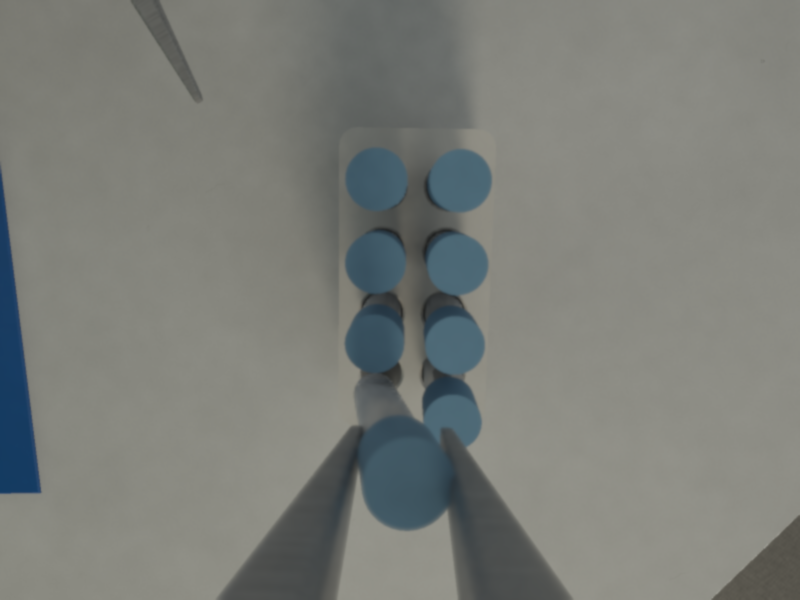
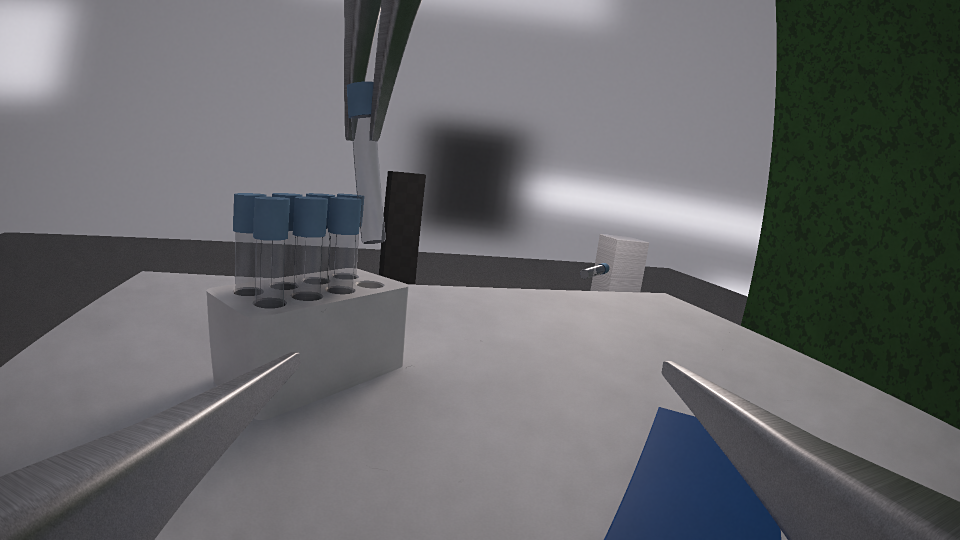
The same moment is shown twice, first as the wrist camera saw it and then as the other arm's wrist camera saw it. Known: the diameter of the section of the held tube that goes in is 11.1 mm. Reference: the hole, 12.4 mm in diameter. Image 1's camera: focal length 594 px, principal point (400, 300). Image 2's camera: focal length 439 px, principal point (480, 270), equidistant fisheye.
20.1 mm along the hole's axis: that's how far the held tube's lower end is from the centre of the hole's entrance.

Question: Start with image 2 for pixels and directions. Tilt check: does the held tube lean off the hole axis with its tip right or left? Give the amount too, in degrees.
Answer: Right, 10 deg

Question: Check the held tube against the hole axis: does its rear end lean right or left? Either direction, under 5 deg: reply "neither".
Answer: Left

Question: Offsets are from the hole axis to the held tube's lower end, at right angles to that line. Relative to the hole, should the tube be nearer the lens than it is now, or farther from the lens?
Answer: Farther

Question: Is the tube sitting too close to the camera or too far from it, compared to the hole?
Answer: Too close

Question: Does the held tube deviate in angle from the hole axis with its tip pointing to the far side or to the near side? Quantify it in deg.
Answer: Far side, 1 deg
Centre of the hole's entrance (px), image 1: (380, 372)
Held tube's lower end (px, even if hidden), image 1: (374, 393)
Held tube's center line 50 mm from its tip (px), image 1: (393, 444)
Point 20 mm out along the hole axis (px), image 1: (377, 394)
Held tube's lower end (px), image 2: (373, 241)
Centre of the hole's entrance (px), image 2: (370, 284)
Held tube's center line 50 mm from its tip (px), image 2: (364, 131)
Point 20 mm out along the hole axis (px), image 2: (372, 241)
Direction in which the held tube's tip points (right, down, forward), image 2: [0.06, 0.97, 0.25]
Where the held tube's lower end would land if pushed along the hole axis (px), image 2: (371, 284)
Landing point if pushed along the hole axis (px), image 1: (378, 372)
